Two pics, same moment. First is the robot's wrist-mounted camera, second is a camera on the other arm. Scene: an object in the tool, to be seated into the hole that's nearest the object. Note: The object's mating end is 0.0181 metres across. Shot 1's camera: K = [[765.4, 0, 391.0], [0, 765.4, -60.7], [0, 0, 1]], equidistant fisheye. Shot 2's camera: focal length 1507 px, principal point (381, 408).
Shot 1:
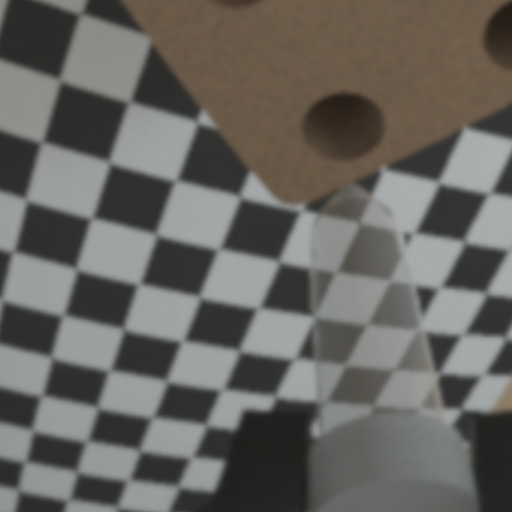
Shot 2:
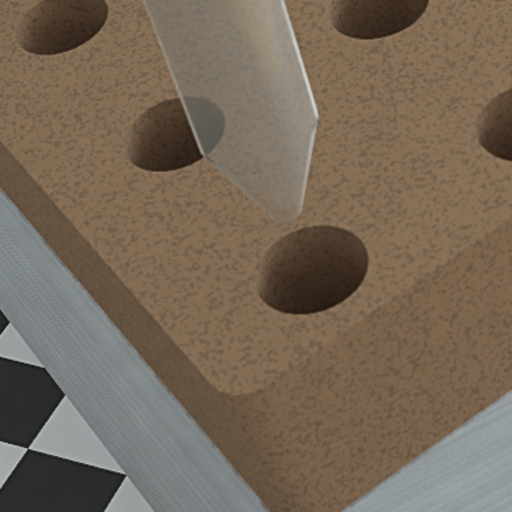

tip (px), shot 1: (350, 192)
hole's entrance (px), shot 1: (343, 127)
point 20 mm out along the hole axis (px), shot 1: (349, 181)
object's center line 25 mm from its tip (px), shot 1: (359, 263)
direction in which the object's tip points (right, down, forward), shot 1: [-0.11, -0.24, 0.96]
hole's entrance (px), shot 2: (311, 269)
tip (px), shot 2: (286, 213)
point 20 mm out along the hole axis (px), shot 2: (280, 183)
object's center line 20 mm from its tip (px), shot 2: (250, 107)
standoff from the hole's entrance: 18.1 mm
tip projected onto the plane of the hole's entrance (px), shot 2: (314, 289)
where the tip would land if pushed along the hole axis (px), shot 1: (345, 144)
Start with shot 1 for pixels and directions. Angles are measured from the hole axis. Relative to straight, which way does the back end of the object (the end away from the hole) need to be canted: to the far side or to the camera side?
Far side
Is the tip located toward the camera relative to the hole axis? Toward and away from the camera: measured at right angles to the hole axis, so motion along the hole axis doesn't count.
no
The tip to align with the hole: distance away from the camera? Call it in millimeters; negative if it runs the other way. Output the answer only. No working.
-4.7
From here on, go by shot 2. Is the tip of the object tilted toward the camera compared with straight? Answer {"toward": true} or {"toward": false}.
{"toward": true}
